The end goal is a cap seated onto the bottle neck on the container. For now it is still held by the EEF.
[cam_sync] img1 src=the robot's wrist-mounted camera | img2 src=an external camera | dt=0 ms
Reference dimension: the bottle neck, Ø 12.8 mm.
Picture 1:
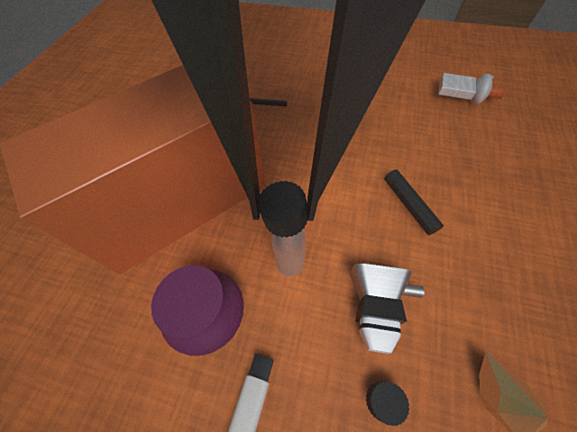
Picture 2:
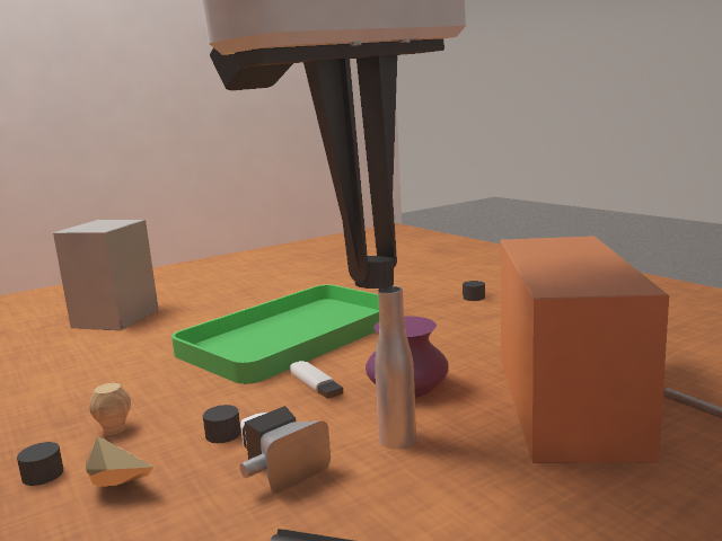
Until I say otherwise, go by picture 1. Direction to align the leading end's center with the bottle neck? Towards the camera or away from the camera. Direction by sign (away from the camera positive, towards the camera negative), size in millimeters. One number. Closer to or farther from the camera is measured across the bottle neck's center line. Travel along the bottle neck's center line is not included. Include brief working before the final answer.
Picture 1: leading end at (286, 217), bottle neck at (285, 199)
Picture 2: leading end at (374, 284), bottle neck at (390, 289)
Let g be the gap along the axis, d the offset away from picture 1's camera, and s the offset to the right in picture 1
s ≈ -0.3 mm
In picture 1 it looks -8.1 mm out along the axis: 0.55 g + 0.84 d = -8.1
In picture 2 it looks 2.9 mm out along the axis: 0.96 g - 0.17 d - 0.23 s = 2.9
Solving: g = 1.1 mm, d = -10.4 mm
Answer: 10.4
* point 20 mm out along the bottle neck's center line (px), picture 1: (283, 172)
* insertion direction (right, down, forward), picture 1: [0.04, 0.49, 0.87]
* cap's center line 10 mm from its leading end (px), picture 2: (374, 265)
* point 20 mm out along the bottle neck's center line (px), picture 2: (388, 251)
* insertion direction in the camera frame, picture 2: [0.06, 0.97, 0.25]
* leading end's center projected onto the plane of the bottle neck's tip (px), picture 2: (374, 286)
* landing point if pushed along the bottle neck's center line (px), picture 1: (286, 218)
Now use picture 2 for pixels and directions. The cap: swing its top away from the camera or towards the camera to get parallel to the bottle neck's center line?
towards
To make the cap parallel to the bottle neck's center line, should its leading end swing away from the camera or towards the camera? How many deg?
away, 4 deg
